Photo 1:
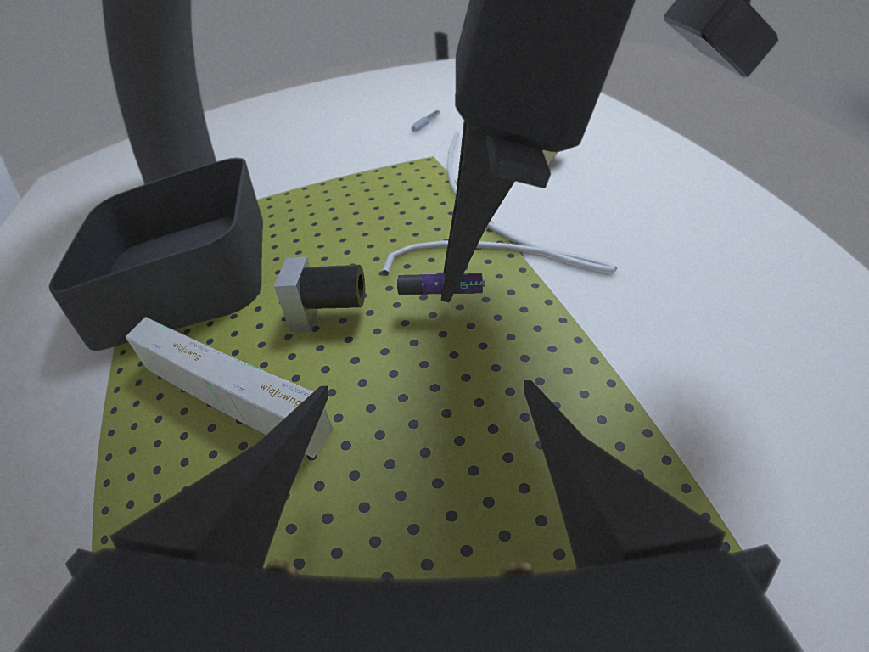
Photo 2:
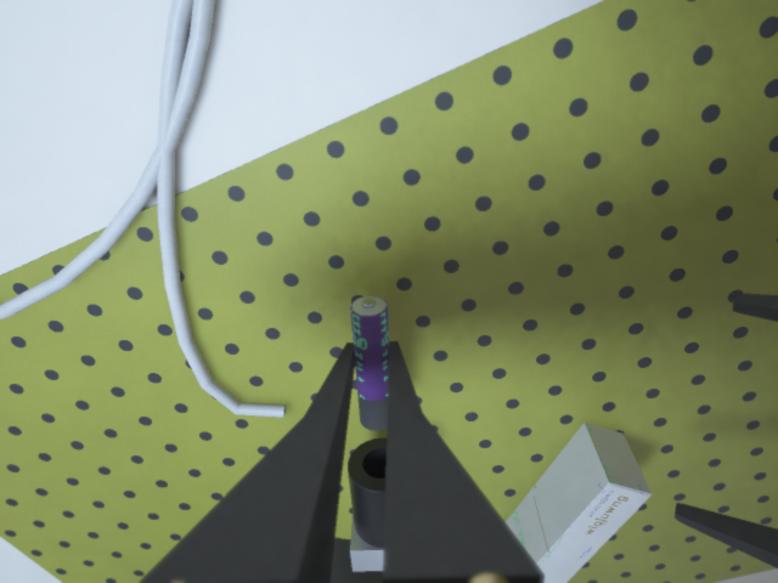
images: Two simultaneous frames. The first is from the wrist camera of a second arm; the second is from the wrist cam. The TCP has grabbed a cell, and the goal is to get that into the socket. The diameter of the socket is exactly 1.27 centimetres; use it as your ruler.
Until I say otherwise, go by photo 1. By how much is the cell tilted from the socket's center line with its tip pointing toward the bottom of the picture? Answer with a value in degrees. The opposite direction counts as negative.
0
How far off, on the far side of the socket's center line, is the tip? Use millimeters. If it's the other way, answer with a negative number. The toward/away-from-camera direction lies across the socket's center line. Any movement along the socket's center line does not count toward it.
1
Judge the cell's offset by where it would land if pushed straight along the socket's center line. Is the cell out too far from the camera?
Yes
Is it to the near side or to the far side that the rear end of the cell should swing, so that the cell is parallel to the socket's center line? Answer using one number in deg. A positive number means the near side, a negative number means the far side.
0
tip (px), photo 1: (398, 285)
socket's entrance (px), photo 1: (360, 286)
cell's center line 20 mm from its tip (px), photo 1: (436, 284)
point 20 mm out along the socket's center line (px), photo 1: (398, 284)
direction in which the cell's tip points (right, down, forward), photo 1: [-1.00, 0.01, 0.06]
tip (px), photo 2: (376, 419)
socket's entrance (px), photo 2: (381, 463)
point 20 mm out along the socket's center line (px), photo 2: (378, 420)
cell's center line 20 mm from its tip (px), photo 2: (373, 371)
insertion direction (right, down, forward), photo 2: [0.04, 0.85, 0.52]
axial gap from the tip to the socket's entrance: 20 mm
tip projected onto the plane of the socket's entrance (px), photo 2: (379, 461)
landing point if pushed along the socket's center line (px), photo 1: (361, 286)
